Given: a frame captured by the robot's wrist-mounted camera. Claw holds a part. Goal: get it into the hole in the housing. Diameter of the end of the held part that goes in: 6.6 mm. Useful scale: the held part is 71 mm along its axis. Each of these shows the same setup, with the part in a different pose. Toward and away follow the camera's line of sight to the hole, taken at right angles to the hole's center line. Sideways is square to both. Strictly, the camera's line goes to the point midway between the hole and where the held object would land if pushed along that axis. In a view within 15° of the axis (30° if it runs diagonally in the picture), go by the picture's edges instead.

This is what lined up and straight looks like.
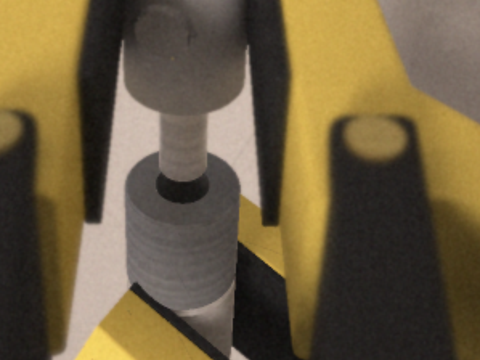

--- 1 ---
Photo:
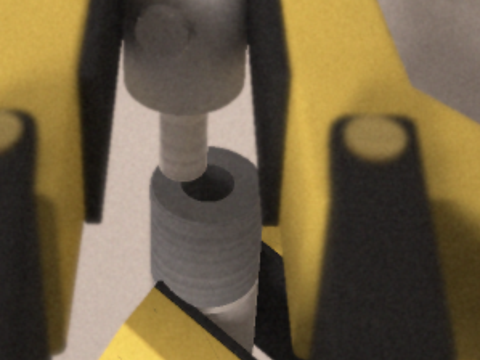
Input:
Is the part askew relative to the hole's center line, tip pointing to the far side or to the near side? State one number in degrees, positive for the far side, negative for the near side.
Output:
0

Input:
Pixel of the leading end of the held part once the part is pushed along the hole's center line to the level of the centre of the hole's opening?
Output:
(182, 186)

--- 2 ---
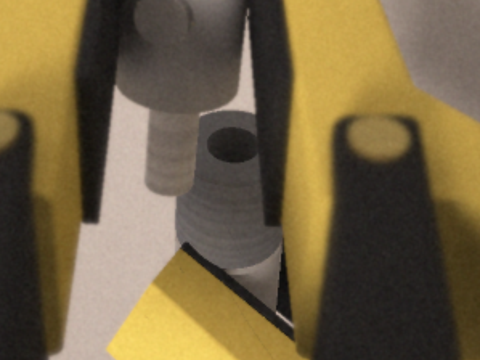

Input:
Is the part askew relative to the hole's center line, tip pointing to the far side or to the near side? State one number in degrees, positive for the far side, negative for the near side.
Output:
-9

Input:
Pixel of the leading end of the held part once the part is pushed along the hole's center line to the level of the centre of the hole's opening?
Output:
(168, 188)

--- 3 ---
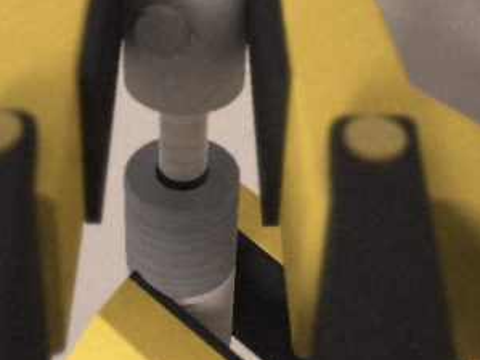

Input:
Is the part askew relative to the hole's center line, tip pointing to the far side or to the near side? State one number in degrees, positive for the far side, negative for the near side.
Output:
0

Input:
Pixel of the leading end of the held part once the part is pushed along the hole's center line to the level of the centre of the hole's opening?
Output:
(182, 173)

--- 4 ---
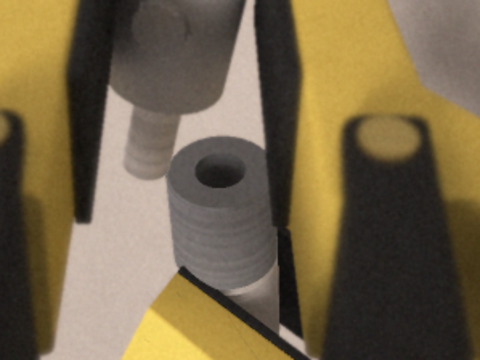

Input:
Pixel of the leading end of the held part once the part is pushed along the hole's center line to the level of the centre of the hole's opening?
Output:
(150, 208)

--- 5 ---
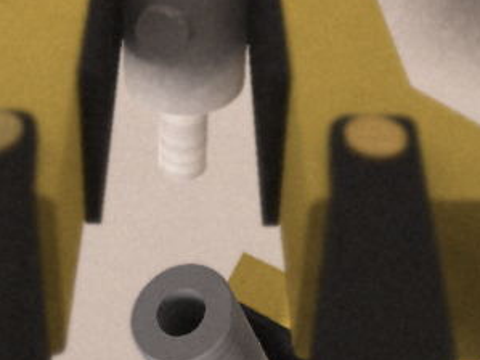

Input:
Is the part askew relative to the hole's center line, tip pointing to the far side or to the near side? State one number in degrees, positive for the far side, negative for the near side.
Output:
-3

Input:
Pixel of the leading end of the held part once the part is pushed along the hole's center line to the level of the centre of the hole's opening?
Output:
(227, 253)

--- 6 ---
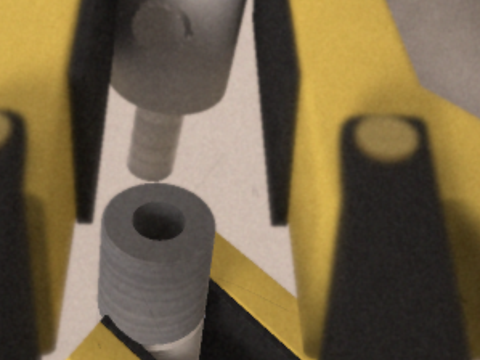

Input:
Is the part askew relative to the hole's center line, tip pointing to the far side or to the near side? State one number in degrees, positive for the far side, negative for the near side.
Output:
-1

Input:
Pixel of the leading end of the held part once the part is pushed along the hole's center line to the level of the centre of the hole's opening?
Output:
(145, 215)

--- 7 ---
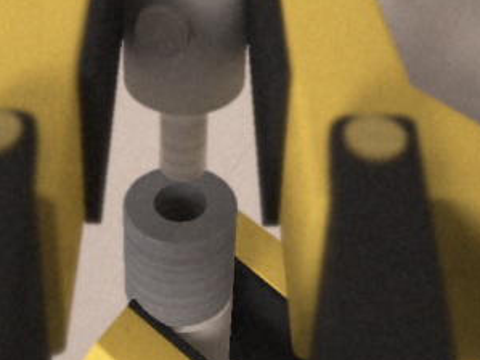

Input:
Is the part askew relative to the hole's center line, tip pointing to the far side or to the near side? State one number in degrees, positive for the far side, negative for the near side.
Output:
0

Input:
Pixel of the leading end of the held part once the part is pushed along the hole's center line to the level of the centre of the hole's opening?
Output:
(182, 201)
